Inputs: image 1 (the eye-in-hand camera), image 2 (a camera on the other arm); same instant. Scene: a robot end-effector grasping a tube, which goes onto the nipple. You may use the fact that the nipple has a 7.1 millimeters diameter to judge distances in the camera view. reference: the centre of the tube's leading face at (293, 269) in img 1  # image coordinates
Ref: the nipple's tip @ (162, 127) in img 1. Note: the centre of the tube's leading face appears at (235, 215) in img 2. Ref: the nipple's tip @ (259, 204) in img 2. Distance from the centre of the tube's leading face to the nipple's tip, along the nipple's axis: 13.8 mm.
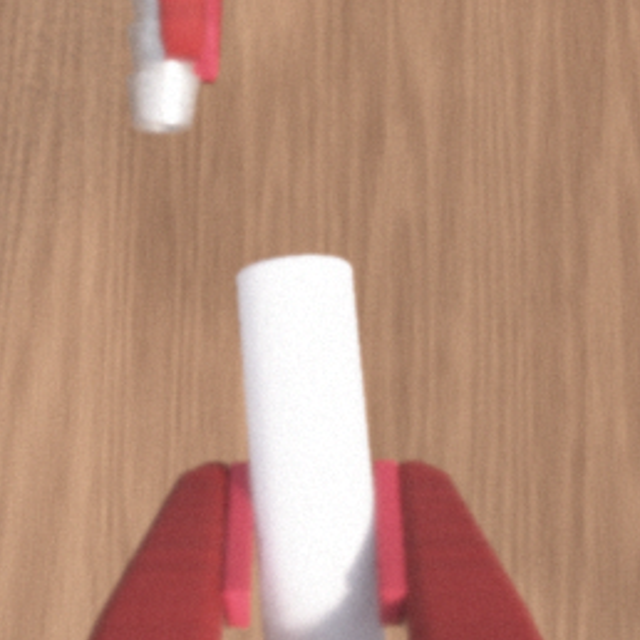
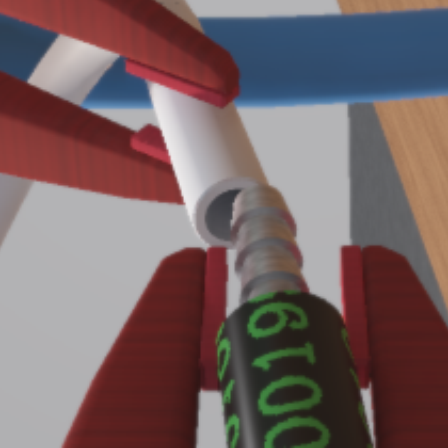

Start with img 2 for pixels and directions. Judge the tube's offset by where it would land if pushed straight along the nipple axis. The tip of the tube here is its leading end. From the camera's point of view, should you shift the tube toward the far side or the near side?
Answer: The near side
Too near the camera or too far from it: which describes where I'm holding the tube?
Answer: Too far from it.
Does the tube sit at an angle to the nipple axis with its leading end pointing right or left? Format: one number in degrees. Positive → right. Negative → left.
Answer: +7.5
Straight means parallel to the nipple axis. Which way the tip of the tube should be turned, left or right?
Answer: It should be turned to the left.
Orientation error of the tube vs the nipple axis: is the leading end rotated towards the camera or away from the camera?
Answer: towards
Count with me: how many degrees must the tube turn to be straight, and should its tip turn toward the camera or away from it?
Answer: 3.9 degrees, away from the camera.
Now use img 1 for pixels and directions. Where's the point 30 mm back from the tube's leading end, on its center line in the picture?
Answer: (321, 607)
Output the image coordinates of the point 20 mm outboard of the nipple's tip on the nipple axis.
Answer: (158, 339)
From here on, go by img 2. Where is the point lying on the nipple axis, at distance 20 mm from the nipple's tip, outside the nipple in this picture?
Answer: (241, 99)
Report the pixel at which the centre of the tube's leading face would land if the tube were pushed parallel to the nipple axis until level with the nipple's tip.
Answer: (246, 294)
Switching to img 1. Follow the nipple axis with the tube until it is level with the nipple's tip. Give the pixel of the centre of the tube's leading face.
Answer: (293, 123)
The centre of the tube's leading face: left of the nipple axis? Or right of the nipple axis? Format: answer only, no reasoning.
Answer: right
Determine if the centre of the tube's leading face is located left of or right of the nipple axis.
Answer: right
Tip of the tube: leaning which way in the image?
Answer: Left
